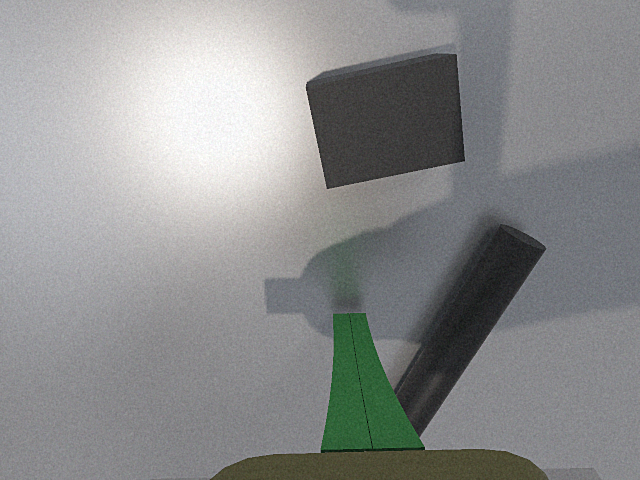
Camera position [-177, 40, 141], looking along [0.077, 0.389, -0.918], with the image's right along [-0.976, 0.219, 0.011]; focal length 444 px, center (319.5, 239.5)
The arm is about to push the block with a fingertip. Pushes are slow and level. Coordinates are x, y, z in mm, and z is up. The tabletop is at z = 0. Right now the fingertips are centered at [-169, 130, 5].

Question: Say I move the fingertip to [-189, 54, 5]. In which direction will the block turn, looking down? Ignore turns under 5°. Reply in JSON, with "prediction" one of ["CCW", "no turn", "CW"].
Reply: {"prediction": "CW"}
